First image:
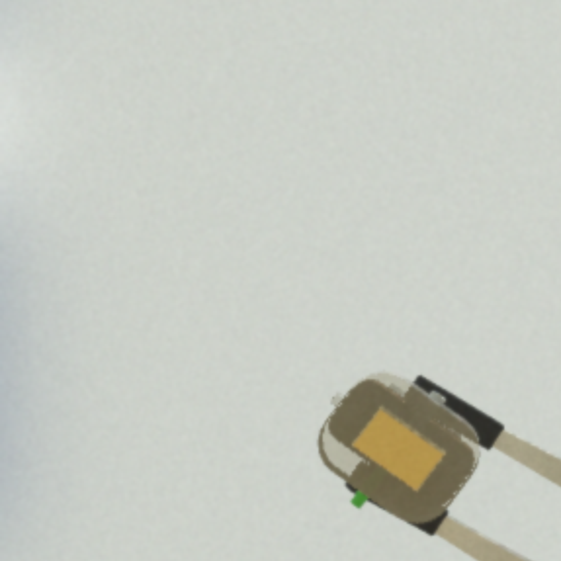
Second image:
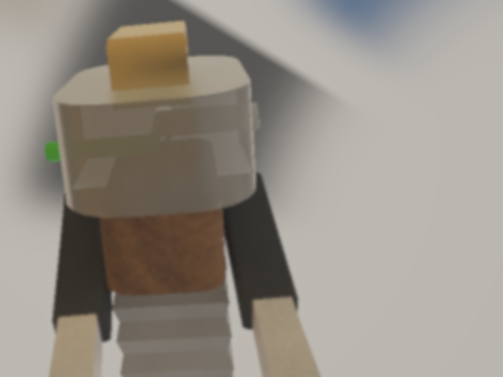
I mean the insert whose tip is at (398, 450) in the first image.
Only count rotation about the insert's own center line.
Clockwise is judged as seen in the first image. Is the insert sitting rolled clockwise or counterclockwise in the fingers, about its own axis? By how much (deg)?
4° clockwise
